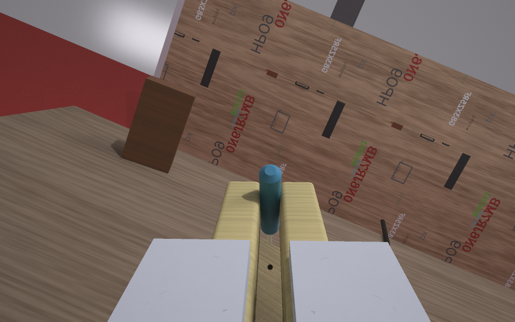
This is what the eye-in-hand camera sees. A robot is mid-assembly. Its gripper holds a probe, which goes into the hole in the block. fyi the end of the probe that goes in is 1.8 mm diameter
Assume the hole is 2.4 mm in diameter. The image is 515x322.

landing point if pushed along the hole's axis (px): [269, 263]
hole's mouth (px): [270, 267]
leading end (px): [269, 243]
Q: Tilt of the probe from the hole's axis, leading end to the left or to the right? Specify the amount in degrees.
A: 0 deg
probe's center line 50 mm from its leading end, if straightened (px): [270, 179]
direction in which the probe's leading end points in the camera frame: [0.02, 0.57, 0.82]
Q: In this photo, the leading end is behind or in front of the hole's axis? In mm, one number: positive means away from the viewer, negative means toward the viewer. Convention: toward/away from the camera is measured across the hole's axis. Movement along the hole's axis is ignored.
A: 2
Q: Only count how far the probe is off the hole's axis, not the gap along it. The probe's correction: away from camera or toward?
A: Toward the camera.
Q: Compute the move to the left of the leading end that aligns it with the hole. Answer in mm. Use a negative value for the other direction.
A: 0
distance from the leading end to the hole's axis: 2 mm
